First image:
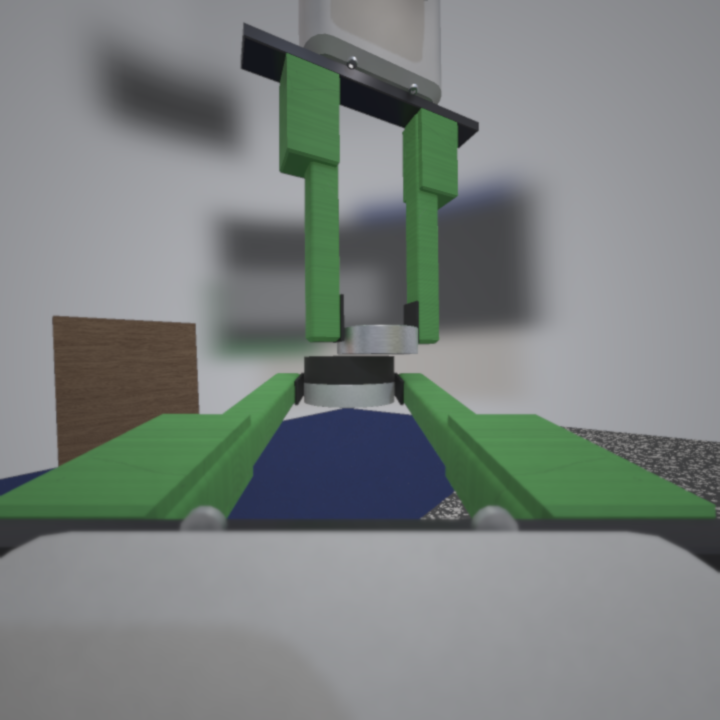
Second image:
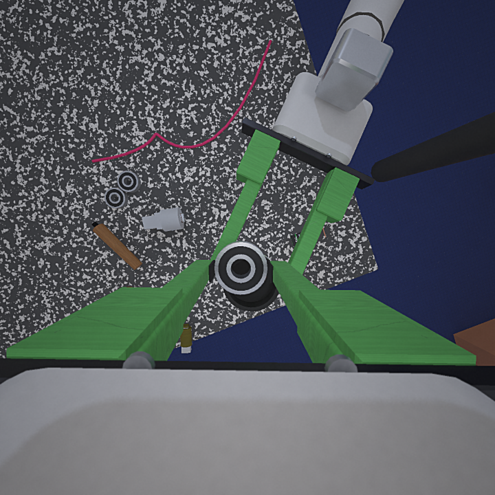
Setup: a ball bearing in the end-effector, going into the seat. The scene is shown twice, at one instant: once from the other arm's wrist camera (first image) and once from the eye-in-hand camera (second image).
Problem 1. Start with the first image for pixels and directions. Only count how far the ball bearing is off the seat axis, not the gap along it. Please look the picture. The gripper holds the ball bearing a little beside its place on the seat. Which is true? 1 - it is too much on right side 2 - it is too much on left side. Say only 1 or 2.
1

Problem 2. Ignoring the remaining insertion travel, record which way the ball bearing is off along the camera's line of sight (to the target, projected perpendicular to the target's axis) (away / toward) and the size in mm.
Toward, 9.5 mm
